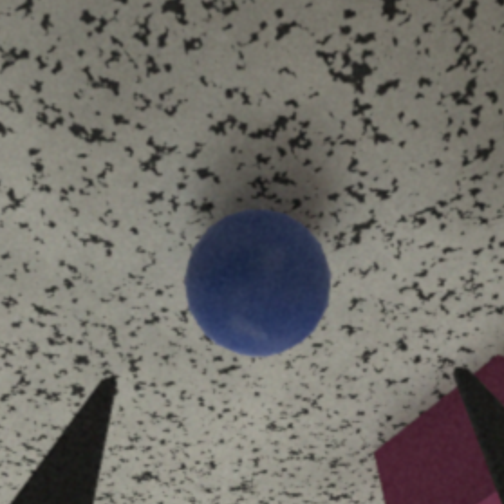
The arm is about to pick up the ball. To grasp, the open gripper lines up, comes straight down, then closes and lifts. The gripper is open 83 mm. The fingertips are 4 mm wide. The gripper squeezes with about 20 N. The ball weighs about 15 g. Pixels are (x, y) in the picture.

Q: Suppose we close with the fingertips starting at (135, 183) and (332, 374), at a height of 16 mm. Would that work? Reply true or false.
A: true
